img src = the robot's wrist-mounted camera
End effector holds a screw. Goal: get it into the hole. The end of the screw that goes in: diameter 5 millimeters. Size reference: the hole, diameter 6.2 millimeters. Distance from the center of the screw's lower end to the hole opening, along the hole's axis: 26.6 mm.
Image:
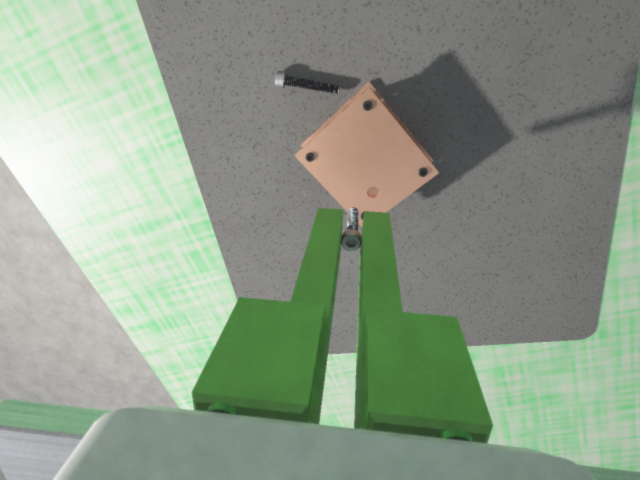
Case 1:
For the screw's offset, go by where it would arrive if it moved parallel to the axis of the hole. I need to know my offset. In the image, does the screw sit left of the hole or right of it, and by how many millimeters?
Left of it, 9 mm

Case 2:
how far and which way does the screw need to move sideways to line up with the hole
9 mm right

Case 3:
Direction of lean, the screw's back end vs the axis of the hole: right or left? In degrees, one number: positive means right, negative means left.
0

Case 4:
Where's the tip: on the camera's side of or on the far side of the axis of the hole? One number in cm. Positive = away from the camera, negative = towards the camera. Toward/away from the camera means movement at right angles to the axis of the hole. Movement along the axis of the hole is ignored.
-0.1

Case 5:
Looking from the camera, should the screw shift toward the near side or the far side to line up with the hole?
Far side
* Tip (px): [353, 211]
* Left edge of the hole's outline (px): [367, 192]
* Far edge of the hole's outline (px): [372, 198]
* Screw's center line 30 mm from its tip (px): [351, 240]
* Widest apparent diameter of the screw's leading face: 11 px
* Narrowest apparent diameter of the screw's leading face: 10 px
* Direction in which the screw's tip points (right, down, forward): [0.10, -0.43, 0.90]
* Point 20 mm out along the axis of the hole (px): [373, 208]
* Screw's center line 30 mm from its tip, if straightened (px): [350, 243]
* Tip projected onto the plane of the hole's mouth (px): [355, 190]
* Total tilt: 3 deg
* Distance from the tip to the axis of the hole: 0.9 cm
